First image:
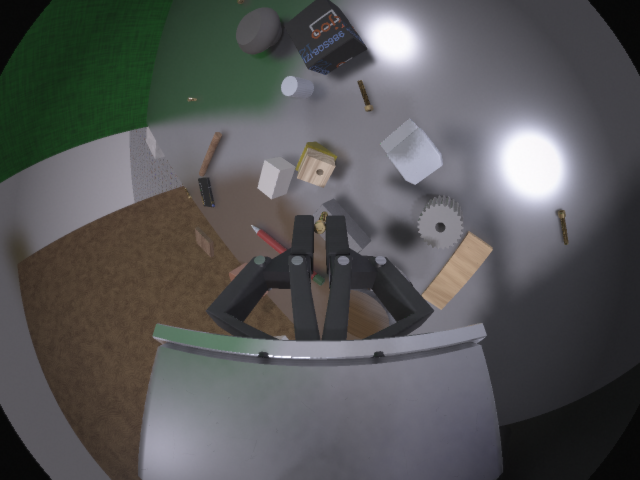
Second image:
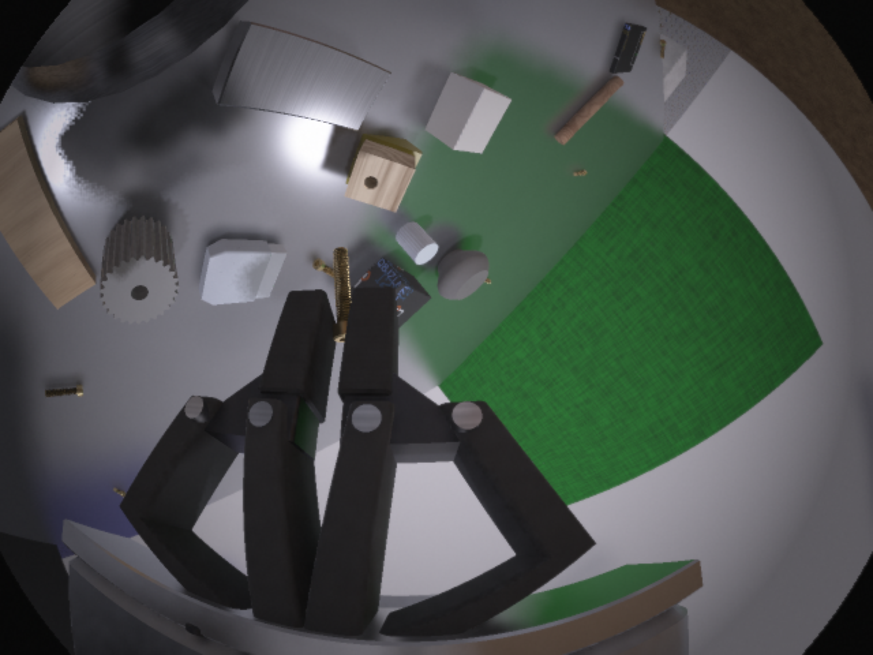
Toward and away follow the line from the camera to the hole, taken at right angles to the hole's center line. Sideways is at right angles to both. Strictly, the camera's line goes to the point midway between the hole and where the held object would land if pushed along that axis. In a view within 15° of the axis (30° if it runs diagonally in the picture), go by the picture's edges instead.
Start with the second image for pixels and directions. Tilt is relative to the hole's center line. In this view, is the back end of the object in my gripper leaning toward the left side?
No
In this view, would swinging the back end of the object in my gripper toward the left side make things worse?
No
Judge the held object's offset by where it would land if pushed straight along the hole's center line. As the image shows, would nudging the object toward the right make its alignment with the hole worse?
No
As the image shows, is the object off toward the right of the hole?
No
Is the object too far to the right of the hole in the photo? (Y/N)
N
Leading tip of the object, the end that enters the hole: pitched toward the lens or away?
Toward the lens
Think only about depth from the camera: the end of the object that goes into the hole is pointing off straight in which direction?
Toward the camera
